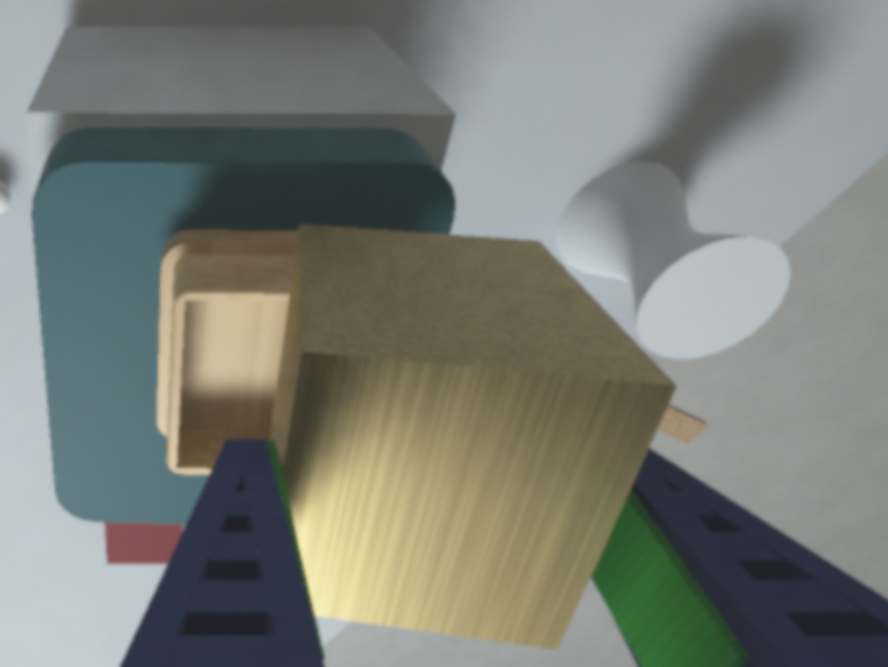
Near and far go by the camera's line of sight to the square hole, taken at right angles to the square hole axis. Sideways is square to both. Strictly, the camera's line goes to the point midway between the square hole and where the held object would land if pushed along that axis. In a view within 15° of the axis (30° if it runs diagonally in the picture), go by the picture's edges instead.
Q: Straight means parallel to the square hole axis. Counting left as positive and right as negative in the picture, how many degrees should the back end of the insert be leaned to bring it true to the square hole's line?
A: -5°

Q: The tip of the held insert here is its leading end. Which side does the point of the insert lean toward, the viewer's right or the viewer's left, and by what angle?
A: The viewer's right, 5°

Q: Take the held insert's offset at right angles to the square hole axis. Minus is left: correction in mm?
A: -19 mm

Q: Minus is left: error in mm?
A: 19 mm

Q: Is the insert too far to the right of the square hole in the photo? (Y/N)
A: Y

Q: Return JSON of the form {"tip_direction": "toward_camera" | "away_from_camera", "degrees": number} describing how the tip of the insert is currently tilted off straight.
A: {"tip_direction": "away_from_camera", "degrees": 11}

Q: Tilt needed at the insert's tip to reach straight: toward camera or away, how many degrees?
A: Toward, 11°

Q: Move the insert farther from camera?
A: Yes

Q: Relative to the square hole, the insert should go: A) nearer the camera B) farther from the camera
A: B
